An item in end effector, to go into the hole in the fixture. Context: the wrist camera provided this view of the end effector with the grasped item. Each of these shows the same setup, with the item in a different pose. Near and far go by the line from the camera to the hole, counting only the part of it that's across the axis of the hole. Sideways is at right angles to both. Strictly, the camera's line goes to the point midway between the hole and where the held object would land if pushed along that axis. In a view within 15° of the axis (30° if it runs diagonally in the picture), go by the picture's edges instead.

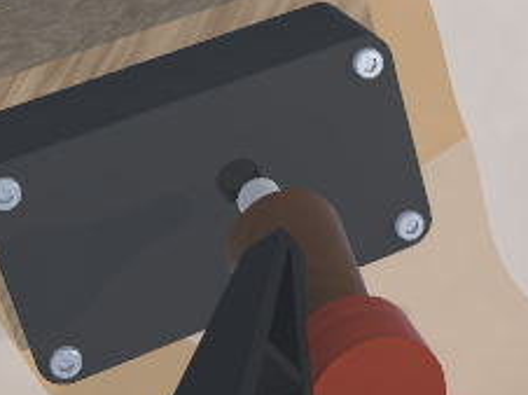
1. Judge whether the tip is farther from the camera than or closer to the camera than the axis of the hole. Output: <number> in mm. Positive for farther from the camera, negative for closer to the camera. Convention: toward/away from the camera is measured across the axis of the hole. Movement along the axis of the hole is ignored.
0
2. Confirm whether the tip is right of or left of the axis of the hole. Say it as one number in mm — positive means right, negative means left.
1
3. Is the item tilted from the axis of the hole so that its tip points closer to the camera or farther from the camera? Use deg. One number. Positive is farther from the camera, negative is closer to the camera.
-2
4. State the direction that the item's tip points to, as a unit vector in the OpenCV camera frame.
[-0.28, -0.22, 0.93]

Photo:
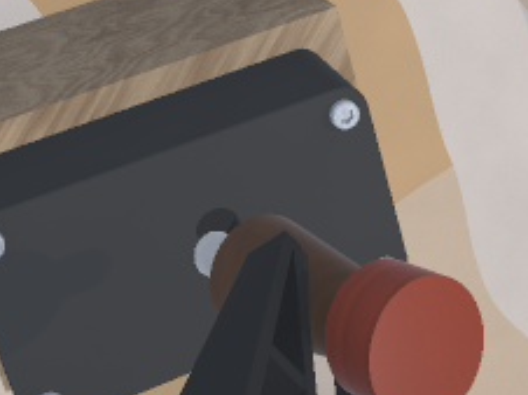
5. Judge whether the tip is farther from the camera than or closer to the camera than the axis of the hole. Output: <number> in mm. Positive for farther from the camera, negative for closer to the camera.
-5
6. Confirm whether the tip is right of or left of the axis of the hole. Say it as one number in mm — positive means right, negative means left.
-3
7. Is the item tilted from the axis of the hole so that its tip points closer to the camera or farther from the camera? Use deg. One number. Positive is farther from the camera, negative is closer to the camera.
5
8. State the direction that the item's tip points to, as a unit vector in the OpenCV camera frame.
[-0.52, 0.03, 0.85]

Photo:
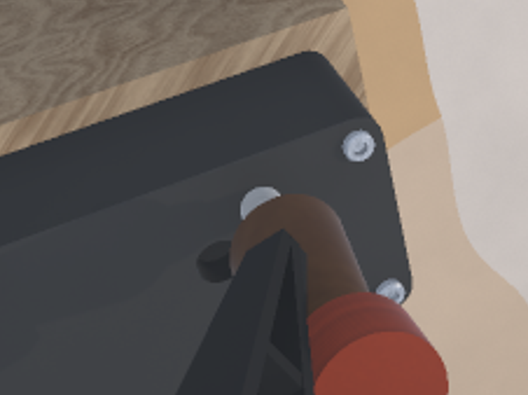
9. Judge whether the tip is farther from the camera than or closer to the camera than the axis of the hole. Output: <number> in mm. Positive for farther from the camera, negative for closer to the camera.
-8
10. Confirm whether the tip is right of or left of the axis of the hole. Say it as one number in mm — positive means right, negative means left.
11
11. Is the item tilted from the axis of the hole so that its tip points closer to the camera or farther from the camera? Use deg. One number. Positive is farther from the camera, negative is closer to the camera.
10
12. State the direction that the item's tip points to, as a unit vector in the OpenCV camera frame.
[-0.27, -0.18, 0.94]

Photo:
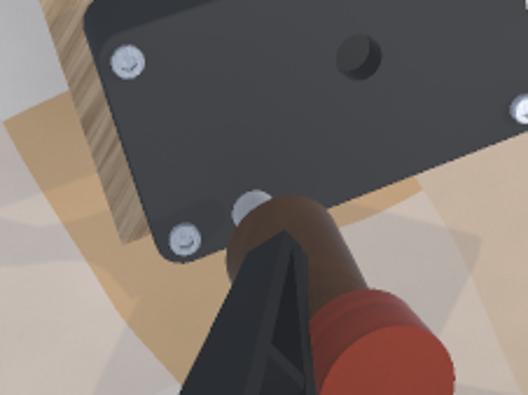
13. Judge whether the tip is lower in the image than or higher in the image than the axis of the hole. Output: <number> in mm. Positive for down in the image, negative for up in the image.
26
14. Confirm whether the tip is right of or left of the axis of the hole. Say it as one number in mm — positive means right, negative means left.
-23
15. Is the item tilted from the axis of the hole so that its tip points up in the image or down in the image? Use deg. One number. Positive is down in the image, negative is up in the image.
1
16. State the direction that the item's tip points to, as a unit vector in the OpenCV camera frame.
[-0.32, -0.16, 0.93]

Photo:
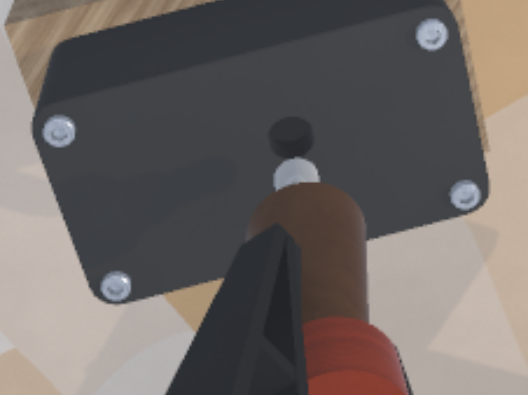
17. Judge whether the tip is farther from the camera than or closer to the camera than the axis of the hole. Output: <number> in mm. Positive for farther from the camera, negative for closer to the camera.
2
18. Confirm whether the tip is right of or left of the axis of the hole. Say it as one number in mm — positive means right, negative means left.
0
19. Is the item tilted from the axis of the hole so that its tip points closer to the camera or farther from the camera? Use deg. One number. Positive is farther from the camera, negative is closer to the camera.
0
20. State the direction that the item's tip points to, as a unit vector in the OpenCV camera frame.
[-0.09, -0.34, 0.94]
